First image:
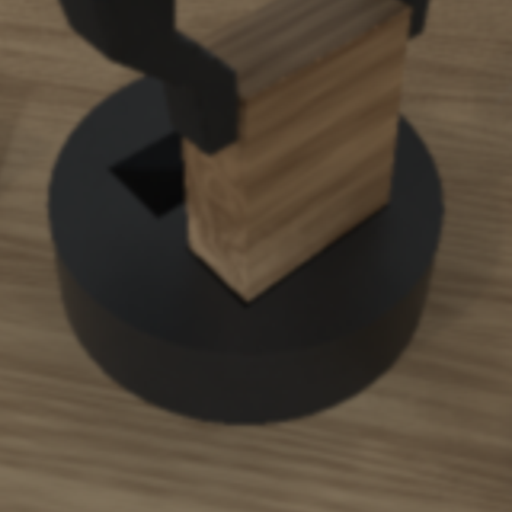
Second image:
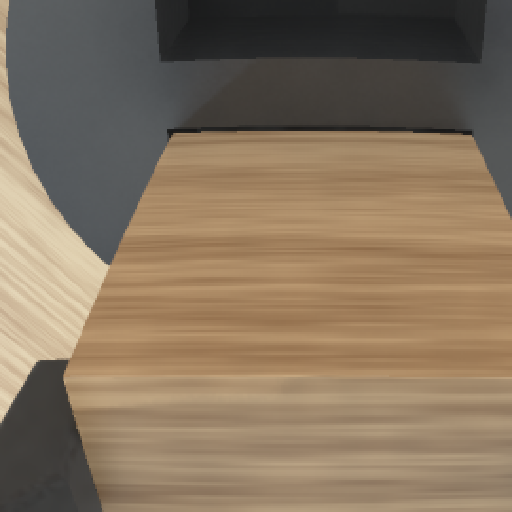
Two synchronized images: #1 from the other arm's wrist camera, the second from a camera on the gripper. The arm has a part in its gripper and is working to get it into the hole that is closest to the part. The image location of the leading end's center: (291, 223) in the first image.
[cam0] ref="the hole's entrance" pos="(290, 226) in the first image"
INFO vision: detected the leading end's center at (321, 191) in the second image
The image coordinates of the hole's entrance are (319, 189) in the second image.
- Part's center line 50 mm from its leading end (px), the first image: (296, 80)
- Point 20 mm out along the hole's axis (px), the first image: (293, 174)
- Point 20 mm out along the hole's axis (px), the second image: (318, 248)
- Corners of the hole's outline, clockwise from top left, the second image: (166, 128), (473, 130), (458, 249), (180, 248)
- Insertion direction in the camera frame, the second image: [-0.02, -0.68, 0.73]
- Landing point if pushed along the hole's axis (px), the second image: (321, 189)
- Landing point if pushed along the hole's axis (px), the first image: (291, 225)

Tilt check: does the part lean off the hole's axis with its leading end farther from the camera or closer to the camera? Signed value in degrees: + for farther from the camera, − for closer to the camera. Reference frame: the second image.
2

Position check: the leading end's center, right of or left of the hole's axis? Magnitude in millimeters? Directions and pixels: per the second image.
0 mm

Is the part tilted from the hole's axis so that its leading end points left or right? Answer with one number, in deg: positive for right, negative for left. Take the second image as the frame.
0
